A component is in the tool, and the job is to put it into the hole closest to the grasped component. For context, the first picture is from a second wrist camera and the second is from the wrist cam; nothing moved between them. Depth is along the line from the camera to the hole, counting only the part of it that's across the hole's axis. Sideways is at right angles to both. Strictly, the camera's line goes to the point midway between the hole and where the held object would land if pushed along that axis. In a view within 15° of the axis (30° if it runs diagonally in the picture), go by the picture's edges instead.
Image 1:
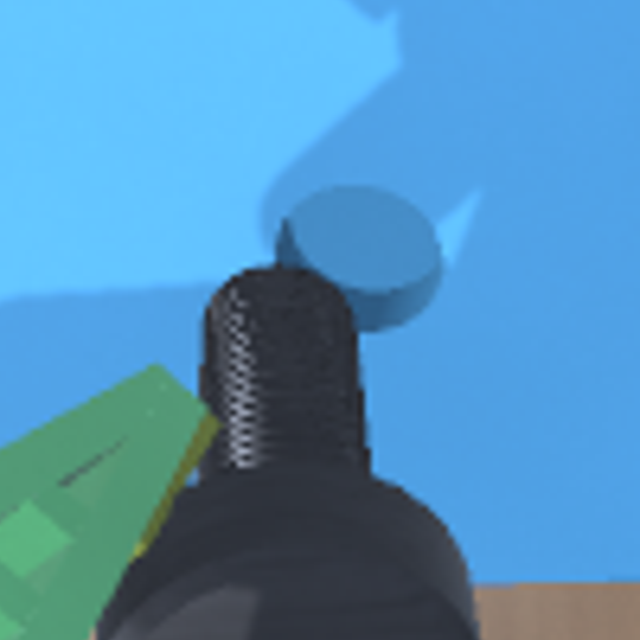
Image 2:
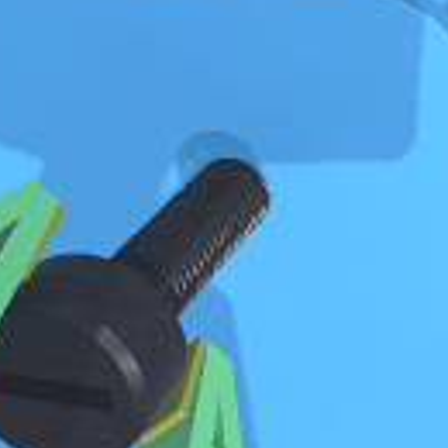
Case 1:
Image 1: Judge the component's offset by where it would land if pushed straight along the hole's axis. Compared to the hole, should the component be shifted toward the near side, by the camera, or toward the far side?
Toward the near side, 2.5 mm.
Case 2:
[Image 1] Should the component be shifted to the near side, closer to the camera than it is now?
Yes
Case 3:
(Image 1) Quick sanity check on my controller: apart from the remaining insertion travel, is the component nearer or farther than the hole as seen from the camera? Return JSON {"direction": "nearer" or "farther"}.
{"direction": "farther"}
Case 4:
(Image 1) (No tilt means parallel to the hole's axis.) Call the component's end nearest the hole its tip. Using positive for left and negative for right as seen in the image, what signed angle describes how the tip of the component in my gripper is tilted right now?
8°
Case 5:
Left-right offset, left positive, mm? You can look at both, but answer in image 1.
3.8 mm
